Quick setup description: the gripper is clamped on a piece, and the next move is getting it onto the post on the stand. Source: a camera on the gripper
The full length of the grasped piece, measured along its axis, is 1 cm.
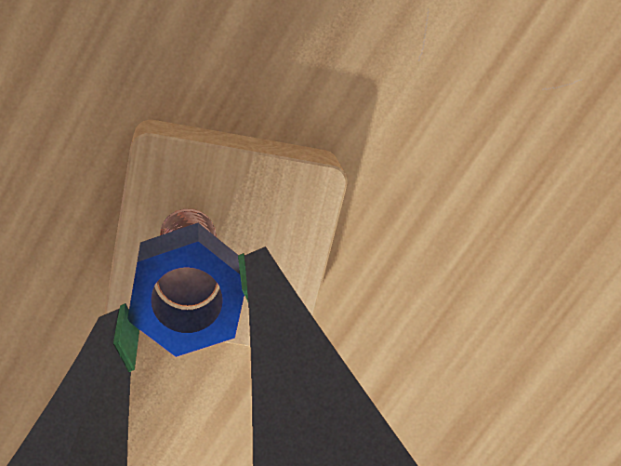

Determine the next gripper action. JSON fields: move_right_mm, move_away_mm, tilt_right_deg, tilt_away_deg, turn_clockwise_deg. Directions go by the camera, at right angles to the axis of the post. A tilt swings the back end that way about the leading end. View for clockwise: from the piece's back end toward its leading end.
{"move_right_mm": 0.0, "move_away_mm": 0.1, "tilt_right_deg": 0, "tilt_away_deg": 0, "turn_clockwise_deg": 0}
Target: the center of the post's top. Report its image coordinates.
x=187, y=278
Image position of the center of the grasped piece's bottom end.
x=187, y=278
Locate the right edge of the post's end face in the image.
x=218, y=279
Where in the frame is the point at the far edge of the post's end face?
x=187, y=307
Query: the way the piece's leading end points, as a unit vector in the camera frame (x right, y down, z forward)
[0.01, -0.39, 0.92]
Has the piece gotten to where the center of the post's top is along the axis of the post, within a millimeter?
yes
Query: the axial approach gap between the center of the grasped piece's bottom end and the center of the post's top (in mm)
0.2
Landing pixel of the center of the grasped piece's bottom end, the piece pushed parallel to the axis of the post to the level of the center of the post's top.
x=187, y=278
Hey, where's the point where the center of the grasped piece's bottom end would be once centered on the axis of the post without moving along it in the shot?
x=187, y=279
